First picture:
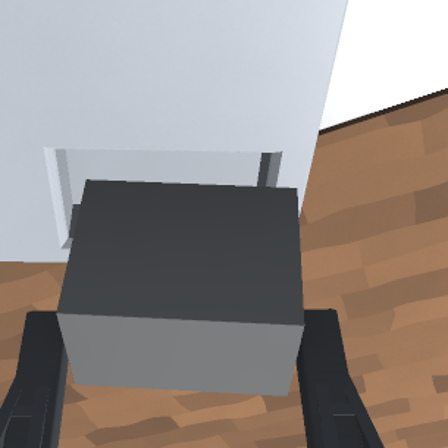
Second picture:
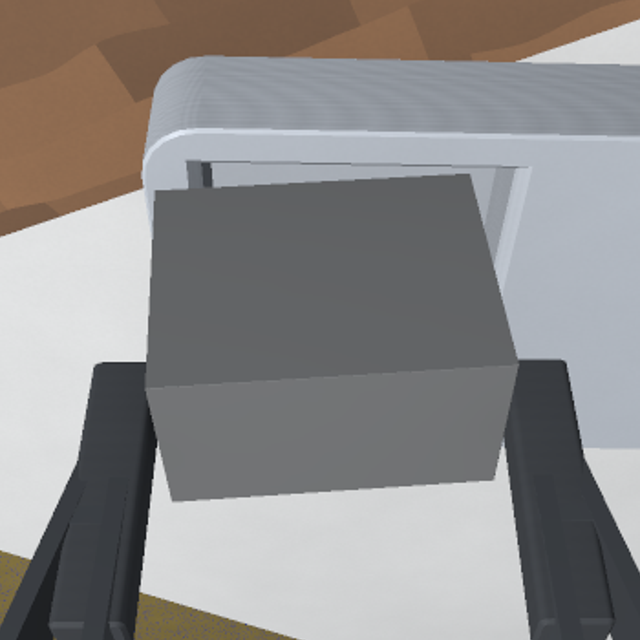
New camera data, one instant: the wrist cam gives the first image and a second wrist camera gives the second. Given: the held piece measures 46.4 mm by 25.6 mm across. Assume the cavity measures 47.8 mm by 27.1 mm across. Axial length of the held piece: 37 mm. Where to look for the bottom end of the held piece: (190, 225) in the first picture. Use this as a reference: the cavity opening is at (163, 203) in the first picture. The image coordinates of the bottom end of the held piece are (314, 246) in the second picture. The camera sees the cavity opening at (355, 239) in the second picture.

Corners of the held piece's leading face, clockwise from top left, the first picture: (86, 179), (297, 187), (283, 266), (98, 258)
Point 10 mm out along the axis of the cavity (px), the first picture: (162, 233)
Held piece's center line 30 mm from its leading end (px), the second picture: (329, 395)
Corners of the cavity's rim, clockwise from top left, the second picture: (200, 171), (517, 176), (489, 299), (212, 294)
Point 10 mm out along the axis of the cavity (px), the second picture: (356, 284)
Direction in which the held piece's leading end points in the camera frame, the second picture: [-0.08, -0.78, 0.62]
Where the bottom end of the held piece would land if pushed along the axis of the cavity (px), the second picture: (314, 226)
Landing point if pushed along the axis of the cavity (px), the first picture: (190, 212)
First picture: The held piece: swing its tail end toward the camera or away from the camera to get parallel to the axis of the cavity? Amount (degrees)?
Toward, 1°
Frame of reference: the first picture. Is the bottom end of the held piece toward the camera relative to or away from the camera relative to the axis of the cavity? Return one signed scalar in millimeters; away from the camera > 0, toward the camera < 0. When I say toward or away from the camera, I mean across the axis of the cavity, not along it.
+2.8
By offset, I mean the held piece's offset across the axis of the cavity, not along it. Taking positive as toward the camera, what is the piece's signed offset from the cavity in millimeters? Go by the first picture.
-2.8 mm
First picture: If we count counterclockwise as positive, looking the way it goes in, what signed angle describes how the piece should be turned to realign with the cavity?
-2°
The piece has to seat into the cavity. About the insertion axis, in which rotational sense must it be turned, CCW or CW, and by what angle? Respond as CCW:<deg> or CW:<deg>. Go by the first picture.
CW:2
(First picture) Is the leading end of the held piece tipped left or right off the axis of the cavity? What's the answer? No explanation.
Right
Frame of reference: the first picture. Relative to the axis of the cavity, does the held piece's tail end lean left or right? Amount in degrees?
Left, 4°
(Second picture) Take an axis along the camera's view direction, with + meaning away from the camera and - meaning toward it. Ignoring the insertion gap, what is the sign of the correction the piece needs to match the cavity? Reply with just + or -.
+
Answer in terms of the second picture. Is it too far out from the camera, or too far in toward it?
Too far in toward the camera, 2.9 mm.
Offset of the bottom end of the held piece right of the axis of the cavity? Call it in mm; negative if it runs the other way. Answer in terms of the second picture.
-6.4
